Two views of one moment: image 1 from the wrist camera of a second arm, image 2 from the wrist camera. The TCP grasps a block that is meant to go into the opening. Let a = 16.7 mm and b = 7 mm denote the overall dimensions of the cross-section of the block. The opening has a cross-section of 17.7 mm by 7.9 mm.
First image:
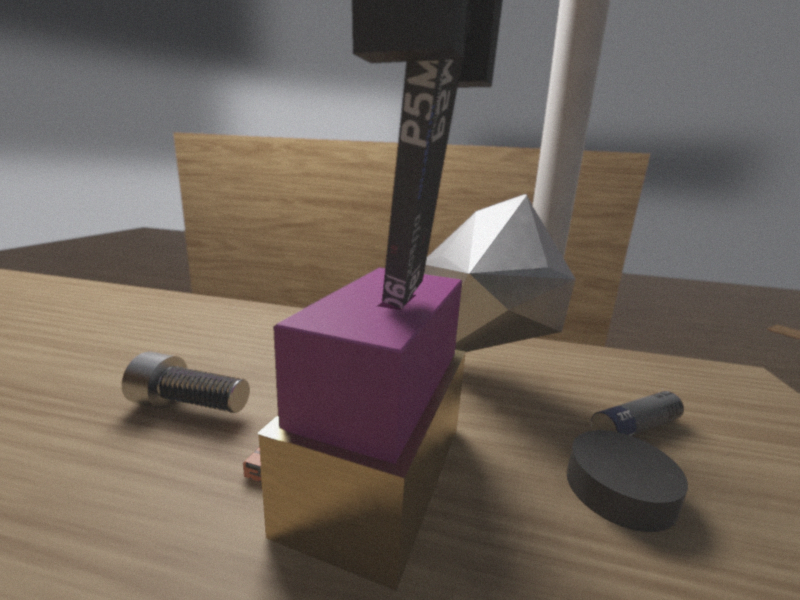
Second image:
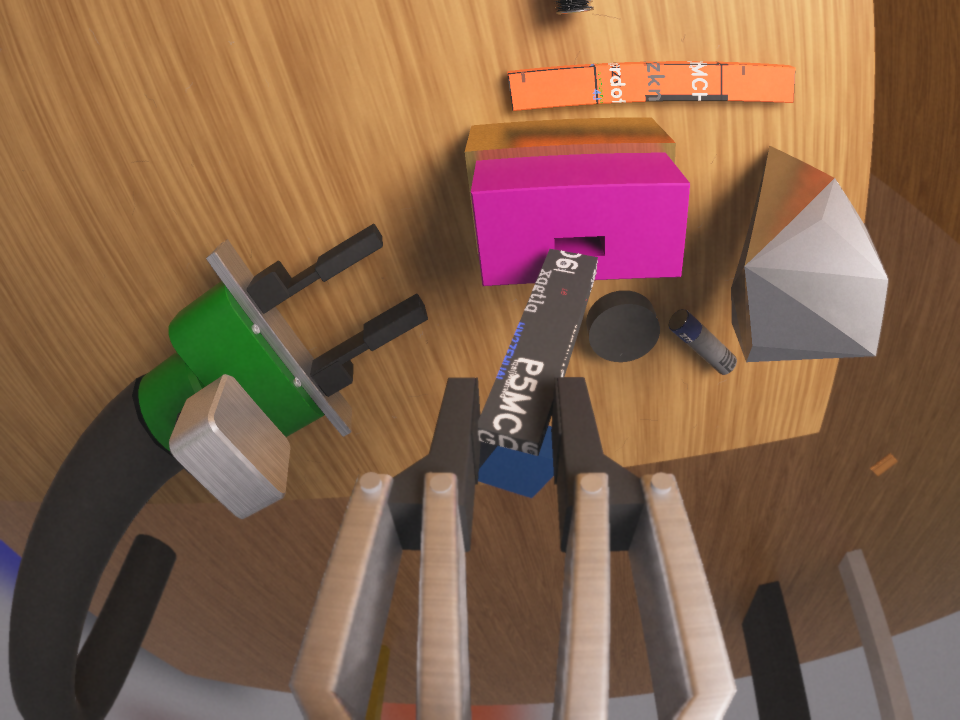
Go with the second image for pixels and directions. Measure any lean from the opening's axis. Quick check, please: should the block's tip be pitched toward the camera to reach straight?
No
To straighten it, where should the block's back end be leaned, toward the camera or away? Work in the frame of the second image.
It should be leaned toward the camera.
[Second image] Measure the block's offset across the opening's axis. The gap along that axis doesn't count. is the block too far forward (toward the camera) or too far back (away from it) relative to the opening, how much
too far back, 2.2 mm
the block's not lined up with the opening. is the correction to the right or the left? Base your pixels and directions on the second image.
to the right
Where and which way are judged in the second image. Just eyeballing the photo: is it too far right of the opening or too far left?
It's too far left.
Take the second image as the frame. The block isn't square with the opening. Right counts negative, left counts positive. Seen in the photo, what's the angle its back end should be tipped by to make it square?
-20°
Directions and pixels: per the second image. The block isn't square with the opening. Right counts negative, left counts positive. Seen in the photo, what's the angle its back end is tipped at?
20°
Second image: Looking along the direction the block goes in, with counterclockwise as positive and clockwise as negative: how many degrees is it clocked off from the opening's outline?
-3°
